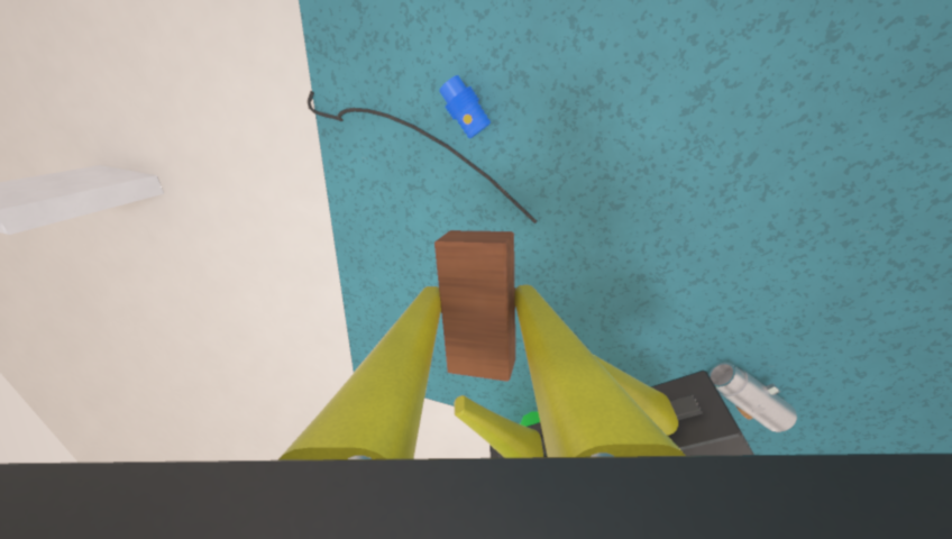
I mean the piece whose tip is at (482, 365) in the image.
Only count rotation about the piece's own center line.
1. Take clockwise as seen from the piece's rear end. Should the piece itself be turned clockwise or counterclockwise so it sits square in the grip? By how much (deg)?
Counterclockwise, 16°

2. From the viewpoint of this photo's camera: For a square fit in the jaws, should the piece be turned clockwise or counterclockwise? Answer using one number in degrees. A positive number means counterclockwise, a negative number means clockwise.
16
